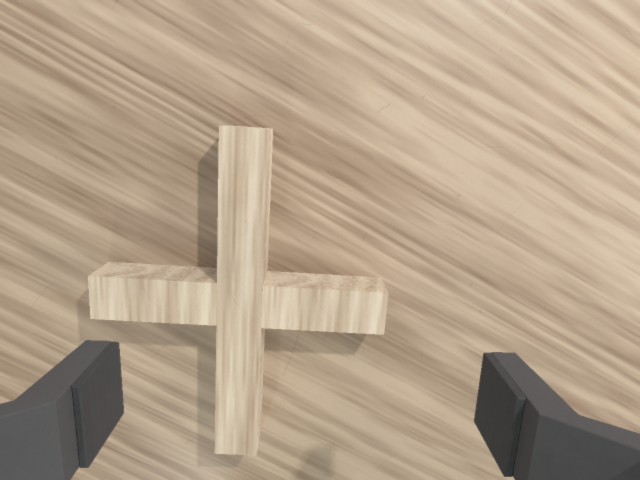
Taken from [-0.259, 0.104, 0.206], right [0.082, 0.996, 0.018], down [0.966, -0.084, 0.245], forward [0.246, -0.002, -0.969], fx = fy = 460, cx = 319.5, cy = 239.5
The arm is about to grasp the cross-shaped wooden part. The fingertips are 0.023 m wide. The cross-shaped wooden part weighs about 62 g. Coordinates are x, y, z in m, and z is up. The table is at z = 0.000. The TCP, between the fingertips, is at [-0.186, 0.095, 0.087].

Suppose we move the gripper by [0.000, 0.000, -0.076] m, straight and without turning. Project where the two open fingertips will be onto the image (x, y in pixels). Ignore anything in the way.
[190, 286] and [418, 293]

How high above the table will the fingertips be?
0.010 m

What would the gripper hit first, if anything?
The cross-shaped wooden part
